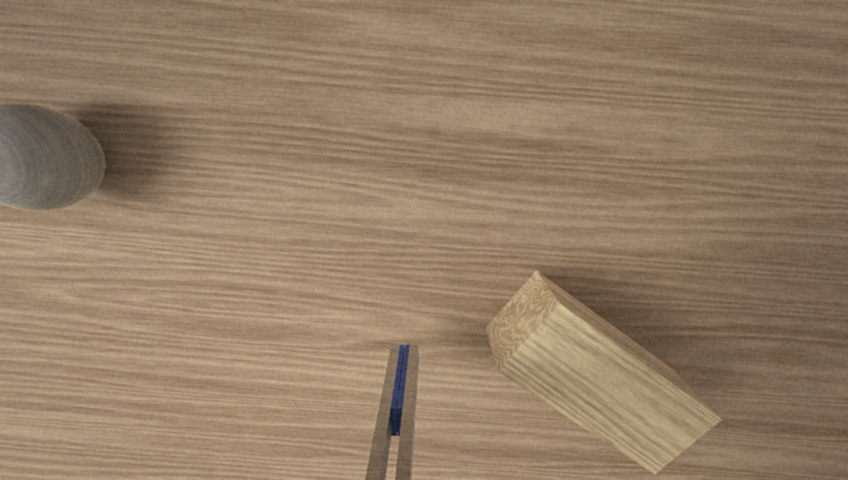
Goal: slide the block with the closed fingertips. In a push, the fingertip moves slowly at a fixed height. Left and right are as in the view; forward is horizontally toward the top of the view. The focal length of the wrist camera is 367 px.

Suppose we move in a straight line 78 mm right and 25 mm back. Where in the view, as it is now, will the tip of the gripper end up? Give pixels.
[583, 408]

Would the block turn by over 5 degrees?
No.

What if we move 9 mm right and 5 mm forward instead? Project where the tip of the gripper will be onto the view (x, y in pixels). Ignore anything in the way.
[426, 345]
